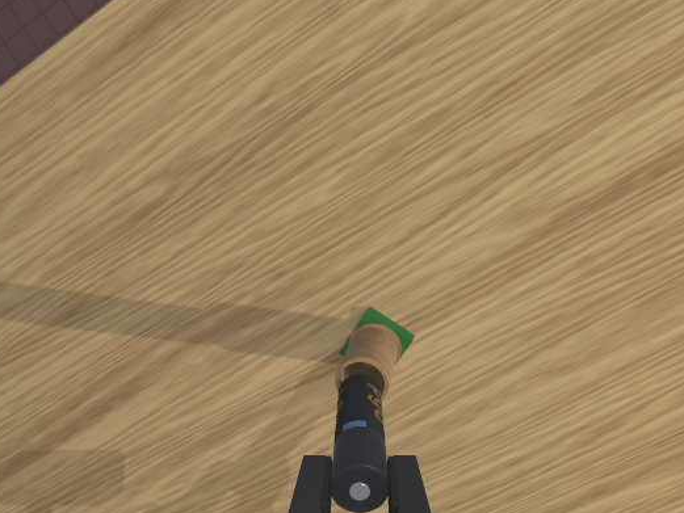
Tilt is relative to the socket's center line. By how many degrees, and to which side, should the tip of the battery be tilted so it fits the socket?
10° to the right
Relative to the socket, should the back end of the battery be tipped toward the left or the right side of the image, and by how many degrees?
Toward the left side, 10 degrees
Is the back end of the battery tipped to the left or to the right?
right
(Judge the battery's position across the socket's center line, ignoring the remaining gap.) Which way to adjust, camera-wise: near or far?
Near.
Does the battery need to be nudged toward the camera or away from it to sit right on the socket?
Toward it
